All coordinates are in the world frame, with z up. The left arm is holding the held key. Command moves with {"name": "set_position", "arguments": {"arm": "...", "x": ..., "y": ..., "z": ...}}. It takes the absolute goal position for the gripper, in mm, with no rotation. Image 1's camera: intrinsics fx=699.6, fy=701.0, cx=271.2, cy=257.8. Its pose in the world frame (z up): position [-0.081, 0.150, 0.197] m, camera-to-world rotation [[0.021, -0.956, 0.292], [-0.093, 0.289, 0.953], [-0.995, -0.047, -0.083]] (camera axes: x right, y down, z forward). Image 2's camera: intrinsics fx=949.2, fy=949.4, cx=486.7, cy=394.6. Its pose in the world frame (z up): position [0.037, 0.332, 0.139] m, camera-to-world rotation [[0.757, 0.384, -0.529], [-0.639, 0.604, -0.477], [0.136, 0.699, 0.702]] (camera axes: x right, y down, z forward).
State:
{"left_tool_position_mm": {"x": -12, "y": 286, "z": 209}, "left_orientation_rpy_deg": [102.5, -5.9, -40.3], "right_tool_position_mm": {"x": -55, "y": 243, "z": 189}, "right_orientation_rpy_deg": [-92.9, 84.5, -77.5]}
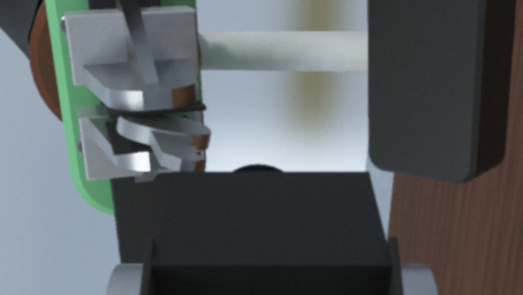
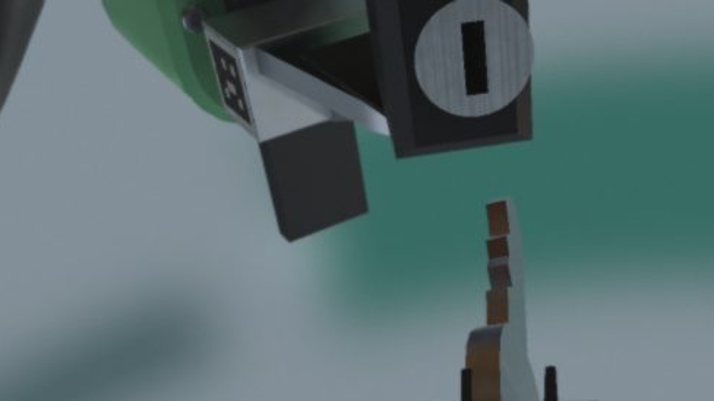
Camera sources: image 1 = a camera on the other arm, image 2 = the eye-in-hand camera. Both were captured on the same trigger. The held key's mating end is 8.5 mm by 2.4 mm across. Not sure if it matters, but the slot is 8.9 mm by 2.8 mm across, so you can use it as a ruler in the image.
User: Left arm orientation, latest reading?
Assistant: [102.5, -5.9, -40.3]
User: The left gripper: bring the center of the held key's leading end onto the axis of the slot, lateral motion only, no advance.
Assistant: {"name": "set_position", "arguments": {"arm": "left", "x": -12, "y": 285, "z": 196}}
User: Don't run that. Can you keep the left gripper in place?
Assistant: {"name": "set_position", "arguments": {"arm": "left", "x": -12, "y": 286, "z": 209}}
